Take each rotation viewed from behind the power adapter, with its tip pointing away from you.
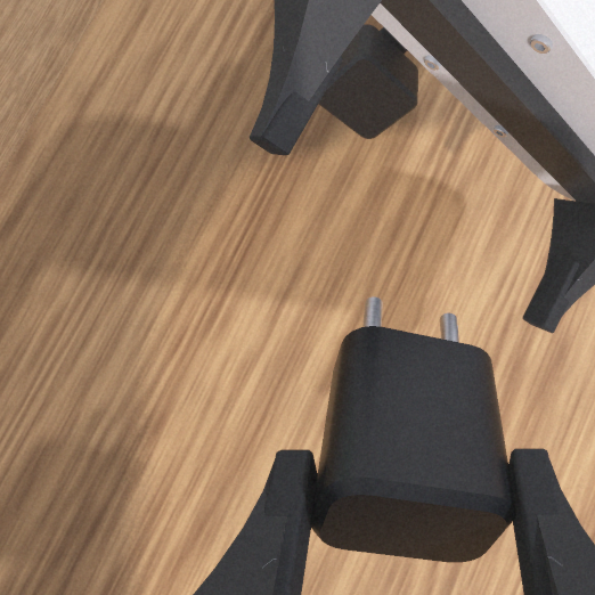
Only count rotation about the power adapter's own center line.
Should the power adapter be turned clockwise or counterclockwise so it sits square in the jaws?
counterclockwise
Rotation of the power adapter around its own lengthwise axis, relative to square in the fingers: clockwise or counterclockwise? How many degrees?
clockwise, 16 degrees
